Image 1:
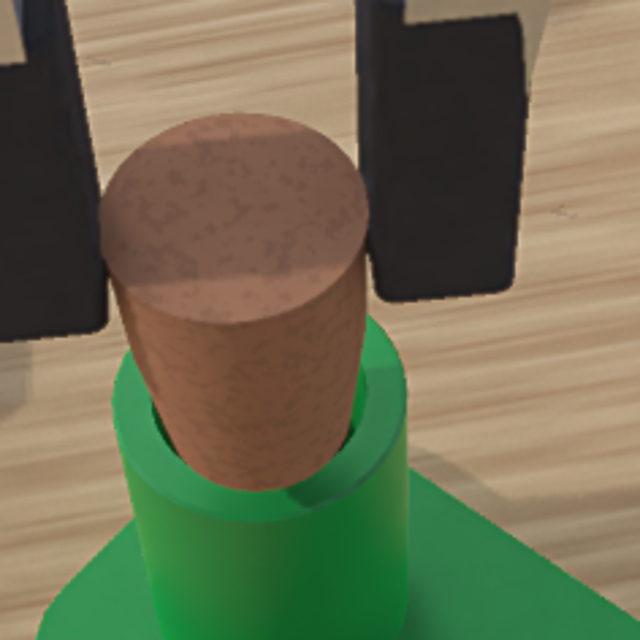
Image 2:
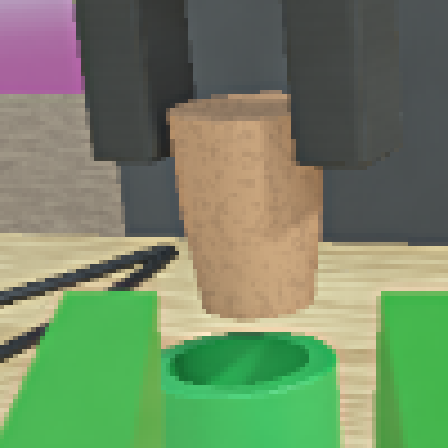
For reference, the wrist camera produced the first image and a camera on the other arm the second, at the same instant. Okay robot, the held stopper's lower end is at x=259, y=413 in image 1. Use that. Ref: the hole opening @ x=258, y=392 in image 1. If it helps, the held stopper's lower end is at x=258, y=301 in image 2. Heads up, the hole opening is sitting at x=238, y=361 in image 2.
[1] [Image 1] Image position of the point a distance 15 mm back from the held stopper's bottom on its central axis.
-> x=245, y=310

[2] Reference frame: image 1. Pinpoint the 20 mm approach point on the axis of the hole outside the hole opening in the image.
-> x=243, y=256

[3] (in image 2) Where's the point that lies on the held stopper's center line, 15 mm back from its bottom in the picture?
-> x=250, y=197

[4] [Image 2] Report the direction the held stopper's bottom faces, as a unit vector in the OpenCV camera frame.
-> [0.07, 0.93, 0.36]

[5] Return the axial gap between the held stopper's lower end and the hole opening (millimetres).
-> 7

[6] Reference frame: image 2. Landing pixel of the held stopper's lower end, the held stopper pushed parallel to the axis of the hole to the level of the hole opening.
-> x=261, y=345

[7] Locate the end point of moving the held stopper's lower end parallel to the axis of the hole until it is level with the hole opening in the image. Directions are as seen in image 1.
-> x=263, y=453

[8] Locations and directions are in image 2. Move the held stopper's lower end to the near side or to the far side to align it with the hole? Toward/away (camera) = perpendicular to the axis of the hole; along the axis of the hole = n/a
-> Near side

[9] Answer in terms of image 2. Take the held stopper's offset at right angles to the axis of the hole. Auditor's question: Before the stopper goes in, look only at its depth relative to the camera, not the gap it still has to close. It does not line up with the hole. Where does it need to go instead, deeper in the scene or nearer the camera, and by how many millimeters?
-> Nearer the camera, 6 mm

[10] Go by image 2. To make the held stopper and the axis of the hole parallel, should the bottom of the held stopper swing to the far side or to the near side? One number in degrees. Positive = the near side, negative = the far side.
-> 0

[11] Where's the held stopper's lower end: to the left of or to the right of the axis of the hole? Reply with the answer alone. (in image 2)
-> Right

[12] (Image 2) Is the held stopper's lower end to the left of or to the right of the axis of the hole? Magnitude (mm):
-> 3 mm right
